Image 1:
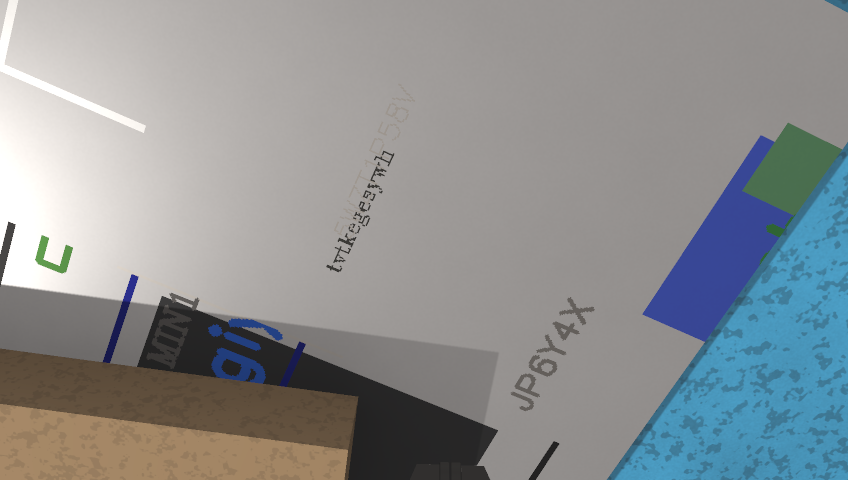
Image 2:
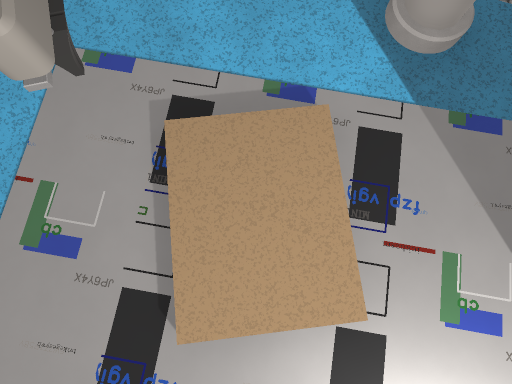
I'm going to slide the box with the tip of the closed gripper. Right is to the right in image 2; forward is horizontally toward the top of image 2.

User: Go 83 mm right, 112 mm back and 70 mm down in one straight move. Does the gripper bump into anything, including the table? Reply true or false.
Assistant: true
